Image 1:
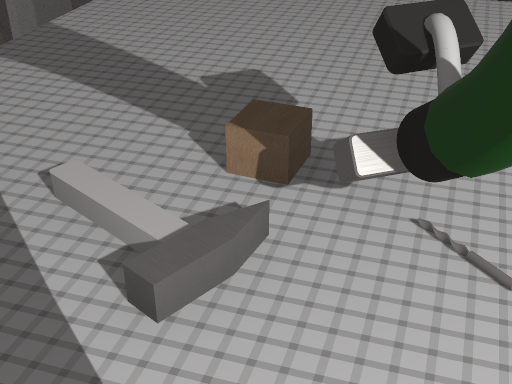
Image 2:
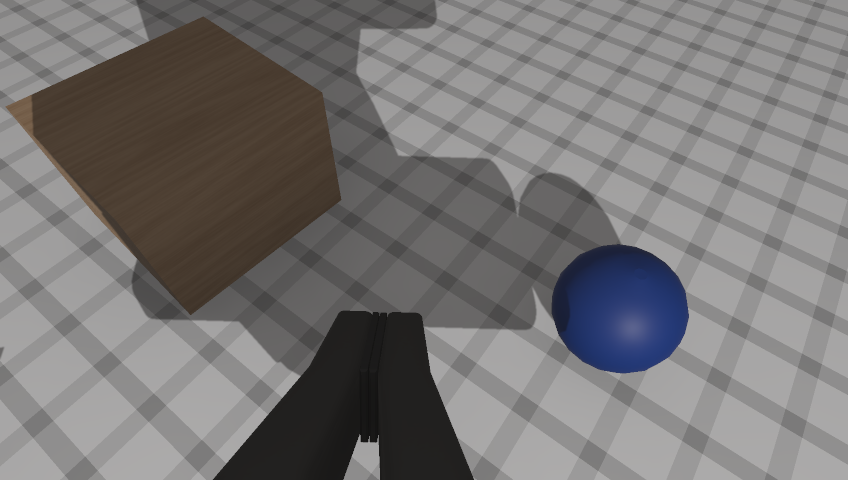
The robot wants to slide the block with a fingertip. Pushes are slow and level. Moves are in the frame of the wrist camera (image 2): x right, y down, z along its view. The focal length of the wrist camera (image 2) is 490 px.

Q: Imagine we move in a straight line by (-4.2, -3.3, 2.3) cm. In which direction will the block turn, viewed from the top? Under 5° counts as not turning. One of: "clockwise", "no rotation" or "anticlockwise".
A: no rotation
